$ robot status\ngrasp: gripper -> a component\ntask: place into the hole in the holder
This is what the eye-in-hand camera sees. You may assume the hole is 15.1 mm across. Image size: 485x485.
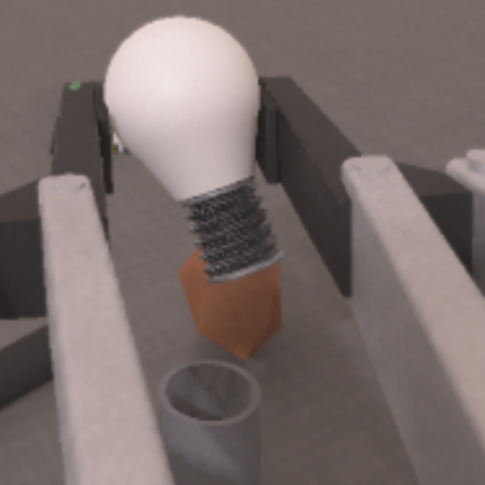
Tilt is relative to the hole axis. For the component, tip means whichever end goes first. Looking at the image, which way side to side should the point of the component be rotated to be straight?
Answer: Left
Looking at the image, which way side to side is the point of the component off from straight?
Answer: Right
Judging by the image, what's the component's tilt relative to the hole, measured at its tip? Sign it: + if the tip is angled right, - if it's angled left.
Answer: 19°
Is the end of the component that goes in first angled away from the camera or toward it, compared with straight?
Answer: toward
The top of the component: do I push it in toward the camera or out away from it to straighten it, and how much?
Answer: In toward the camera, 22 degrees
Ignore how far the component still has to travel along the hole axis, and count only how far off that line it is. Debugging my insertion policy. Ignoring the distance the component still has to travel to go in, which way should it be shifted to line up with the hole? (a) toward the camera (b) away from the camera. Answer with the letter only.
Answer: b
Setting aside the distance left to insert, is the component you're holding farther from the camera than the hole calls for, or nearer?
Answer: Nearer
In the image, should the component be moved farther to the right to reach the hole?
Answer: No
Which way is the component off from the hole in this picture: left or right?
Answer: right
